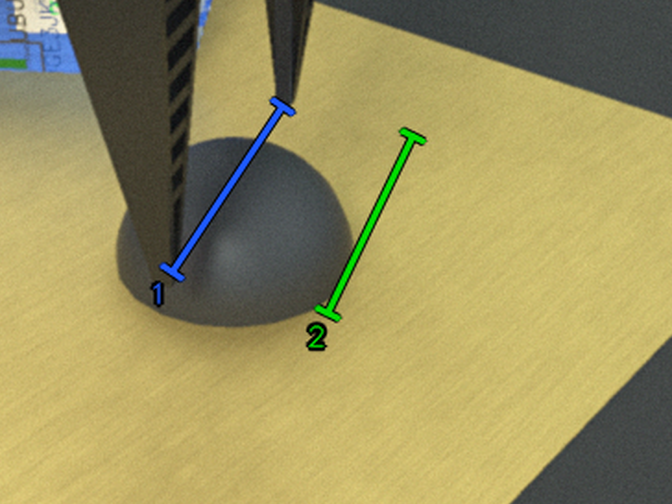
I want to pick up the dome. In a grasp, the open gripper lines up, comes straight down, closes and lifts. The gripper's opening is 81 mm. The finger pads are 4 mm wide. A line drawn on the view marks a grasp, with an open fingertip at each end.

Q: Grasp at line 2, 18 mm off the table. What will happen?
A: The fingers miss it, and close on air.
